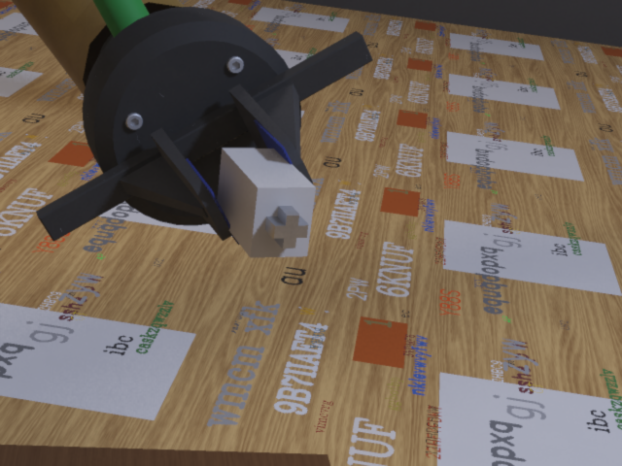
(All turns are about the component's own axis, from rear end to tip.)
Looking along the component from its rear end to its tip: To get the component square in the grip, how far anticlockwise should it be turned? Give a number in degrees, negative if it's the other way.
-32
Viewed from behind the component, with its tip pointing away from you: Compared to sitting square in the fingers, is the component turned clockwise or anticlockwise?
Anticlockwise
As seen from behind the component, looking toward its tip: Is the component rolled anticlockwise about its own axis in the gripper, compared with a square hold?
Yes
